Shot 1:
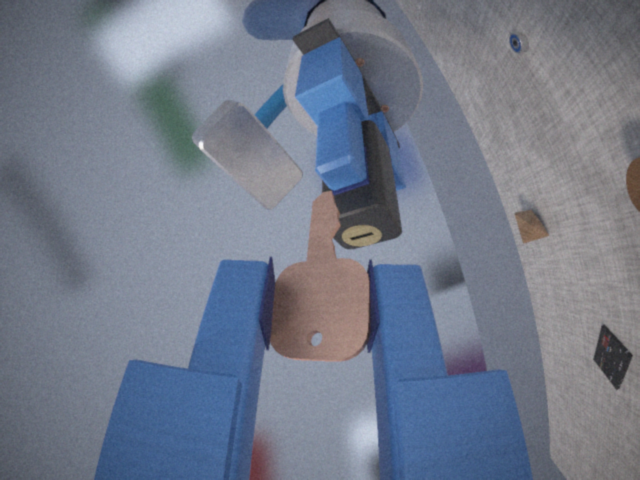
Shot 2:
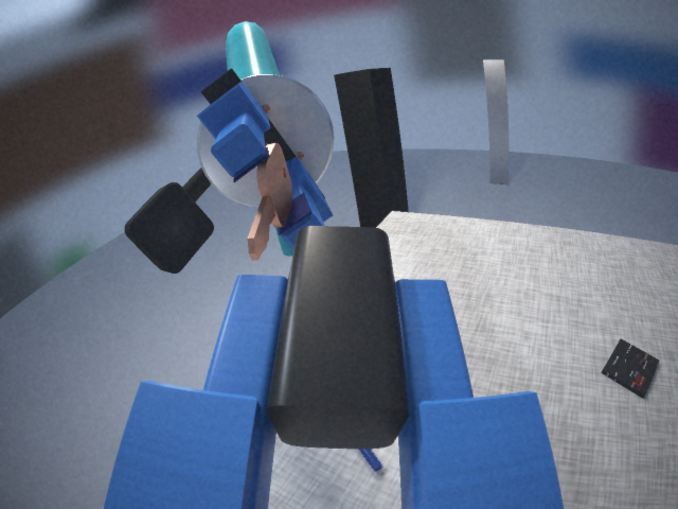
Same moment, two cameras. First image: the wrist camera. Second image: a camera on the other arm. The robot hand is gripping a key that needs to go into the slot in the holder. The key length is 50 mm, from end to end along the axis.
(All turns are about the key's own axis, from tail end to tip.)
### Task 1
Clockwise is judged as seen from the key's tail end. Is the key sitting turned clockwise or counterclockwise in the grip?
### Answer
Counterclockwise
